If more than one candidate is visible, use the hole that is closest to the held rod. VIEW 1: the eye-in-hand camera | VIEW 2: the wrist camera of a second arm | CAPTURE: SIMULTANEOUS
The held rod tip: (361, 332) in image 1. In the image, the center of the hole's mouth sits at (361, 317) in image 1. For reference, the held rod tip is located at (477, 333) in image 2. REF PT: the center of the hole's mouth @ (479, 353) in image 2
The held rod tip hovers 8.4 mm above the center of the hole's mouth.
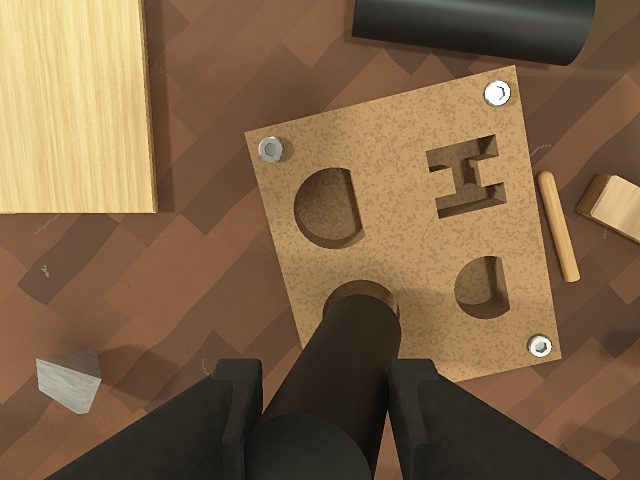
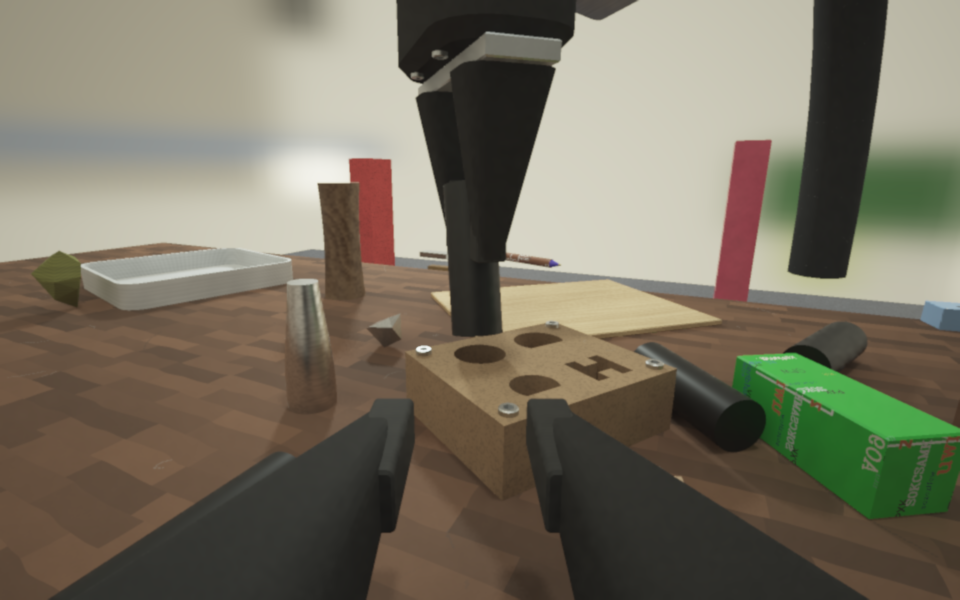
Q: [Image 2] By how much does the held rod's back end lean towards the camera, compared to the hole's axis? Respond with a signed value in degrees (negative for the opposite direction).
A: -11.6
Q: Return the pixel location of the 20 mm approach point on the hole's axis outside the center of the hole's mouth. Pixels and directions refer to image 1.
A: (366, 347)
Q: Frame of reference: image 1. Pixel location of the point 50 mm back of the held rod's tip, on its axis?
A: (314, 448)
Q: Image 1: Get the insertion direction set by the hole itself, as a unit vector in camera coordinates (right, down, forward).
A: [0.00, -0.21, 0.98]
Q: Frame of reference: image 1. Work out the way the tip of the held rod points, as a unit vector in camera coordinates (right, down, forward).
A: [0.21, -0.20, 0.96]
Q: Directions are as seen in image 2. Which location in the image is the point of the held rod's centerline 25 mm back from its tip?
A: (473, 268)
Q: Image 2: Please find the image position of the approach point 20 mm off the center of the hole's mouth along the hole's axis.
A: (480, 304)
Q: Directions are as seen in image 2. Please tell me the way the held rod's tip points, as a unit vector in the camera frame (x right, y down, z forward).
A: [0.06, 1.00, 0.05]
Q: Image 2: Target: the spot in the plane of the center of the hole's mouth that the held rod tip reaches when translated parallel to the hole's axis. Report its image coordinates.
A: (477, 353)
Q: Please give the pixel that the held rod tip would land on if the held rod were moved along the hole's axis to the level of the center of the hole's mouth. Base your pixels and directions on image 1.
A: (359, 320)
